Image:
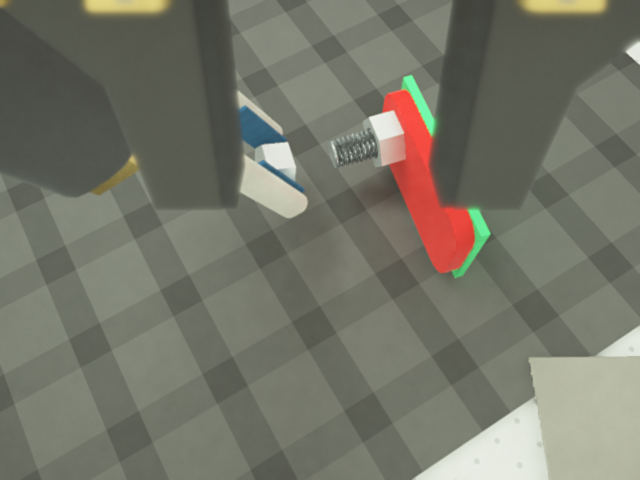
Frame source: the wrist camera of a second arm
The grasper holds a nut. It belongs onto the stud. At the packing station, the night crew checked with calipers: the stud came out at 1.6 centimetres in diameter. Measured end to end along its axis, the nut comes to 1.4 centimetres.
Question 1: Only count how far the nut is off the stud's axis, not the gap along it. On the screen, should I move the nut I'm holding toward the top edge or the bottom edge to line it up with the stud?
top

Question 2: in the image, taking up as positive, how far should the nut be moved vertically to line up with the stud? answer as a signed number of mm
+1 mm

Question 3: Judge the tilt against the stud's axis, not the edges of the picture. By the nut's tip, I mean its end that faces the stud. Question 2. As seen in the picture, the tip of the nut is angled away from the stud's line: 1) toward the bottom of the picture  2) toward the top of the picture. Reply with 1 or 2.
1

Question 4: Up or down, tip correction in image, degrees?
Up 9°

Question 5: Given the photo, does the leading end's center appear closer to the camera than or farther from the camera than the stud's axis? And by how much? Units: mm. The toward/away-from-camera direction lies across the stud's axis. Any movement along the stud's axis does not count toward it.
Can't tell exactly from this view: probably between 15 mm closer and 2 mm closer. A closer look or another angle would help.

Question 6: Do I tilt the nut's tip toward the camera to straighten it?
Yes.

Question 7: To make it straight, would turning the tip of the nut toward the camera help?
Yes

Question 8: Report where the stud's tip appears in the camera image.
[332, 154]

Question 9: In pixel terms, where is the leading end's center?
[287, 169]

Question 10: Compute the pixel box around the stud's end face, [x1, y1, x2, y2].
[327, 141, 336, 168]

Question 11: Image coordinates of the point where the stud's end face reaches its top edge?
[328, 141]

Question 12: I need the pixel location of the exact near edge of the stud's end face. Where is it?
[334, 154]

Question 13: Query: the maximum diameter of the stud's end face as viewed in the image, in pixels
28 px

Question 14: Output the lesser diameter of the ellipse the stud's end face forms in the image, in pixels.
5 px

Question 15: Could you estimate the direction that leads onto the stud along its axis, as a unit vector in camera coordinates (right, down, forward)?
[0.95, -0.29, 0.10]

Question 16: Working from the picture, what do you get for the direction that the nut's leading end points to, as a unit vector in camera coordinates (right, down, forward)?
[0.93, -0.16, 0.33]

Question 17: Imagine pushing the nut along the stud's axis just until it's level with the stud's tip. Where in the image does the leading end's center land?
[333, 156]

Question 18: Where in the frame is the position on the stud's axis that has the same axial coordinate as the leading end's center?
[286, 167]
